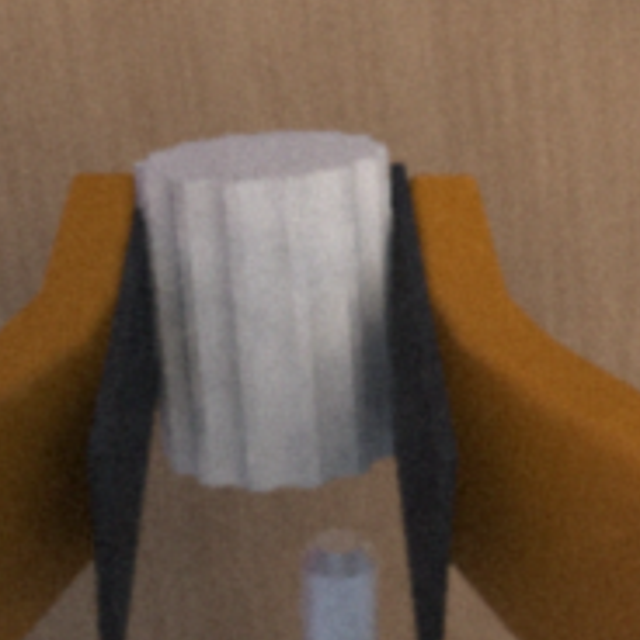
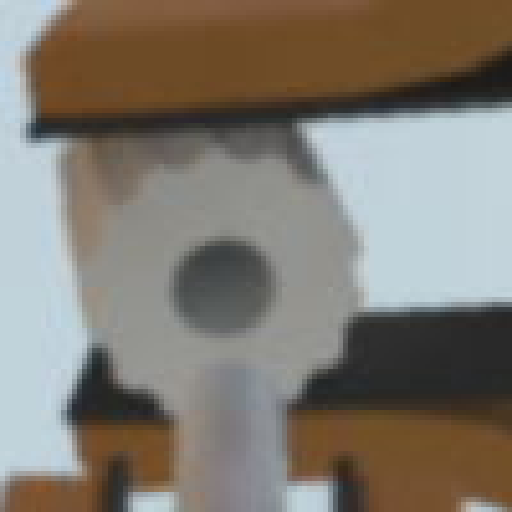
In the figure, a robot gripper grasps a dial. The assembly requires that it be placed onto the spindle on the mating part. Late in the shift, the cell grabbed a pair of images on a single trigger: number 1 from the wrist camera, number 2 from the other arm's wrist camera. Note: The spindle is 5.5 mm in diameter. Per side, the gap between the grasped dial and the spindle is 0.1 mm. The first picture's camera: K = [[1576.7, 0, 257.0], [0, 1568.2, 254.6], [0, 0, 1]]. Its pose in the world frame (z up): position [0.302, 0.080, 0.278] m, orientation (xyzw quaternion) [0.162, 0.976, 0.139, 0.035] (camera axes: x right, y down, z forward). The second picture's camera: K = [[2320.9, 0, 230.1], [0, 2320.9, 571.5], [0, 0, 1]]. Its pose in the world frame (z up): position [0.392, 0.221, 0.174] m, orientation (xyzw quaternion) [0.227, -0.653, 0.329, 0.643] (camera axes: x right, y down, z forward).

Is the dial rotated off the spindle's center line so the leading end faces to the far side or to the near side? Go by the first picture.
Near side
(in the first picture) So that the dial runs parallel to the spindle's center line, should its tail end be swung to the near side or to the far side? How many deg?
Near side, 7.3°
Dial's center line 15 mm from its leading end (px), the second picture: (192, 196)
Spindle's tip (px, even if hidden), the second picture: (230, 401)
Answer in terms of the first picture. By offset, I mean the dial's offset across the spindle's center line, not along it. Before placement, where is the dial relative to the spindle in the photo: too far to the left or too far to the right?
It's too far to the left.
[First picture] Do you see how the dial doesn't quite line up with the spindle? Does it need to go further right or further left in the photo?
It needs to go further right.
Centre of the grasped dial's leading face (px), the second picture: (224, 288)
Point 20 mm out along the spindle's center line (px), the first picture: (334, 270)
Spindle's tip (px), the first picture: (338, 541)
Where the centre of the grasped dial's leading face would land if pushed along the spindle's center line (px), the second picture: (223, 338)
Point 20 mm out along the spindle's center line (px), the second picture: (230, 275)
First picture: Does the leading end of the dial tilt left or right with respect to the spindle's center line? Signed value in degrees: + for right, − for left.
+2.9
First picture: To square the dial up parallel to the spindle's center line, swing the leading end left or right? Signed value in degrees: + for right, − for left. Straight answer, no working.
-2.9
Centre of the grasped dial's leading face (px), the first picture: (283, 442)
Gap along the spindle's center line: 7.7 mm
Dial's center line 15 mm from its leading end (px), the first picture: (265, 222)
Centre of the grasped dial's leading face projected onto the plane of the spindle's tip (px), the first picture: (286, 542)
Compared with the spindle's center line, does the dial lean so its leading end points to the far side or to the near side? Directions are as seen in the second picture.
Far side
